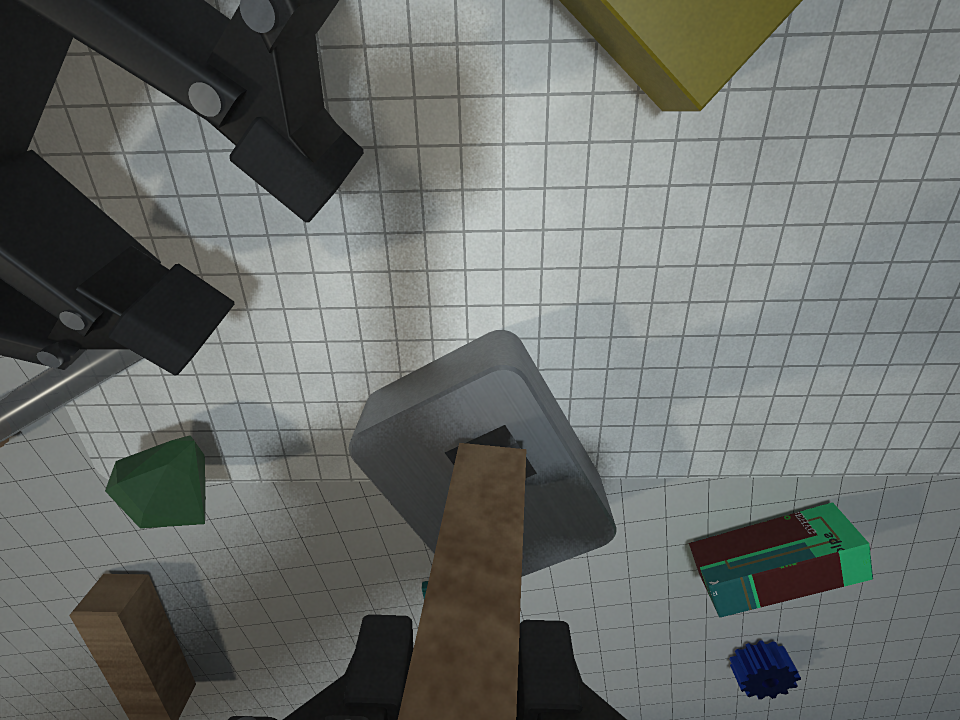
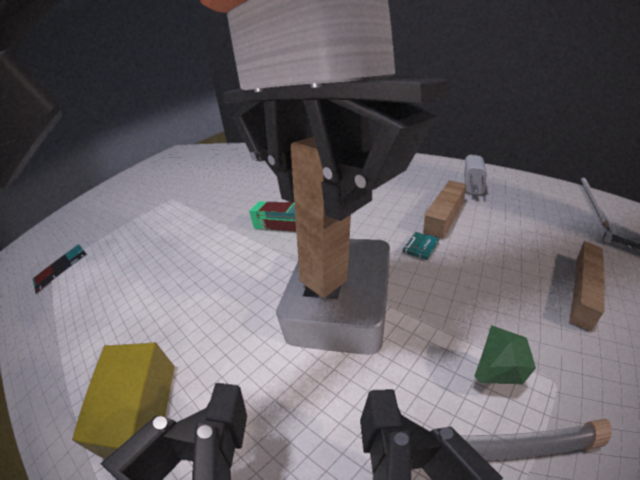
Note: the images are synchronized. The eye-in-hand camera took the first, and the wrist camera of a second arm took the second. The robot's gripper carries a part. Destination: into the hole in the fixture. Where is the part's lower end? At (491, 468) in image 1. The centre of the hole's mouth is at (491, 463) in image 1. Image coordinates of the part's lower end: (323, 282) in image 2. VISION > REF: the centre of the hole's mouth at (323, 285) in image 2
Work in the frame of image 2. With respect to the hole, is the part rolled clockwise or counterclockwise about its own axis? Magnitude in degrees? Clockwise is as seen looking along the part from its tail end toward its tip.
32° clockwise

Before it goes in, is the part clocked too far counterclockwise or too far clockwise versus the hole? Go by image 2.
clockwise
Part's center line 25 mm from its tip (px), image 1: (482, 539)
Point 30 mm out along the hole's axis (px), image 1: (492, 543)
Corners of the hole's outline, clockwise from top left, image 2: (311, 272), (344, 274), (337, 299), (302, 296)
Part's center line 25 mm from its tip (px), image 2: (323, 246)
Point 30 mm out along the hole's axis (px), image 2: (317, 242)
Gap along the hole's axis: 0.003 m
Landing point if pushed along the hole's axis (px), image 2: (323, 285)
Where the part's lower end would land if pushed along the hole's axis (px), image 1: (491, 463)
